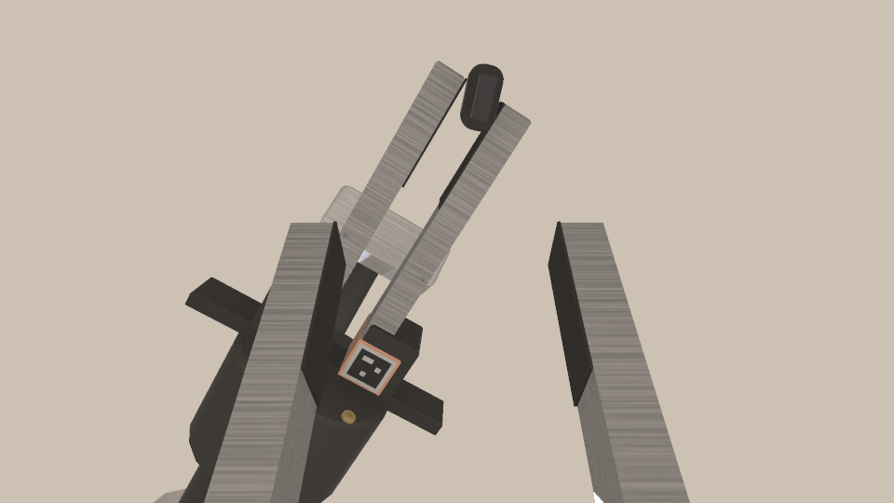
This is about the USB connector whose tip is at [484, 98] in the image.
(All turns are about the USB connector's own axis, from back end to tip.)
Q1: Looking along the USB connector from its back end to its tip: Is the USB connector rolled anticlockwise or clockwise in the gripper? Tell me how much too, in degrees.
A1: 19° clockwise
